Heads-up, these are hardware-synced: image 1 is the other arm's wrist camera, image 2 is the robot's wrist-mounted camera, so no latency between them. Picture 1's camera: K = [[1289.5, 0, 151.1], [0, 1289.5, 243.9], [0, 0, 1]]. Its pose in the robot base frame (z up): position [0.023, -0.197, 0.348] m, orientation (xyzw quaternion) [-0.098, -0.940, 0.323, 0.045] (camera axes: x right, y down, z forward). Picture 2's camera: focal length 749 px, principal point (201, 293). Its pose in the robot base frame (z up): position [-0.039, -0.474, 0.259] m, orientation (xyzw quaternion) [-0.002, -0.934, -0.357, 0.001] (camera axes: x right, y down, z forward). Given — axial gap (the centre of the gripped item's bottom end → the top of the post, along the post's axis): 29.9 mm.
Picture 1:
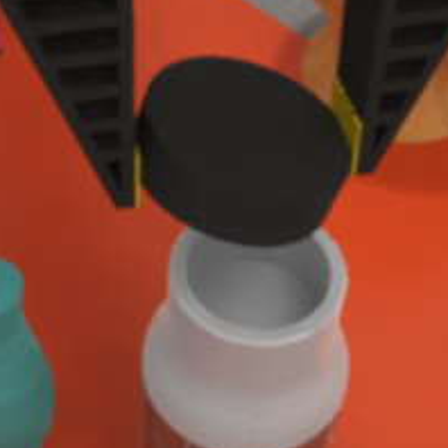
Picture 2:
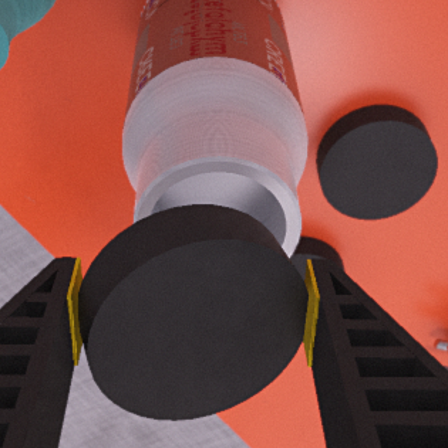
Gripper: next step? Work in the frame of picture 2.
Tilt the gripped item's tail end 16° left and 4° to the far side, pivoting on its leading end. Shift the gripped item 7.4 mm right and 5.1 mm to the far side. Then push it straight on.
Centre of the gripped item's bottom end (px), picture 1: (230, 171)
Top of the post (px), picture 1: (258, 269)
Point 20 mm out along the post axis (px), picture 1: (266, 213)
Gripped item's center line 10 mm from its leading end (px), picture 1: (245, 136)
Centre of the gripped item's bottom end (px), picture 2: (184, 298)
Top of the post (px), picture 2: (217, 230)
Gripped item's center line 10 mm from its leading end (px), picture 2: (198, 327)
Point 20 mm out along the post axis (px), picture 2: (219, 285)
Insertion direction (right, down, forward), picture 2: [0.00, -0.67, 0.75]
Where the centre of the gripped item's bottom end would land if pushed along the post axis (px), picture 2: (186, 214)
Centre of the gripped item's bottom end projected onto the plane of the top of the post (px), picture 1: (221, 257)
